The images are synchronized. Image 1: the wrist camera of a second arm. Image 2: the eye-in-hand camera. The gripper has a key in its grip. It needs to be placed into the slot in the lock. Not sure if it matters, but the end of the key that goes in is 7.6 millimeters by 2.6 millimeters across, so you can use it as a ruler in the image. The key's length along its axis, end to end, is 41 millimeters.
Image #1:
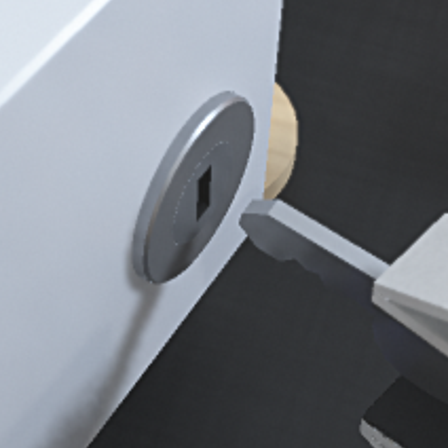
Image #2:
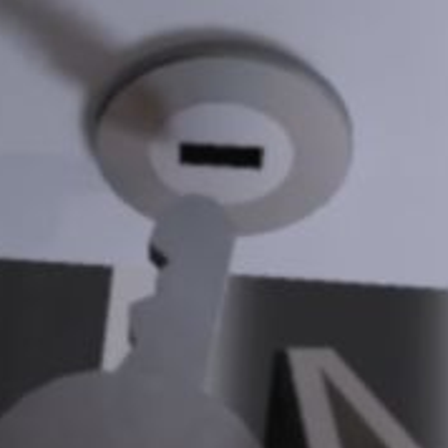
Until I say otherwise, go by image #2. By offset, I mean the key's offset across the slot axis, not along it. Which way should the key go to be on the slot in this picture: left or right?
right

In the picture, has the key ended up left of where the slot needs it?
Yes

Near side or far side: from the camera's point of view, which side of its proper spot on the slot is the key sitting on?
Far side

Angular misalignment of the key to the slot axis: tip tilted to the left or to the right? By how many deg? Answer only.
right, 8 degrees
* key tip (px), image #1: (245, 211)
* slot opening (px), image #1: (203, 193)
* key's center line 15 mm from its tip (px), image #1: (352, 275)
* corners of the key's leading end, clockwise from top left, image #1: (252, 199), (249, 209), (238, 224), (241, 213)
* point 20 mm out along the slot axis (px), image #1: (350, 267)
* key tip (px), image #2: (201, 204)
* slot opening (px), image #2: (220, 155)
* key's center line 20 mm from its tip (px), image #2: (151, 393)
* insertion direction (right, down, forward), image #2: [0.09, -0.67, 0.73]
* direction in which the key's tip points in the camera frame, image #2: [0.23, -0.67, 0.71]
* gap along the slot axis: 0.5 cm
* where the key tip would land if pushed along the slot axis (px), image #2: (203, 165)
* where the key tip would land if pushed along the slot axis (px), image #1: (209, 193)

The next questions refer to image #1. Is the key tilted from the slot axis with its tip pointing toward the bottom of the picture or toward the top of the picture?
up

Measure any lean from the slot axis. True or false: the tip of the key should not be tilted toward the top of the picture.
True

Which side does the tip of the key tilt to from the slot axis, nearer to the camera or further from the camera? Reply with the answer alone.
nearer

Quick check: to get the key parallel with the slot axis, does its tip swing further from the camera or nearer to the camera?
further
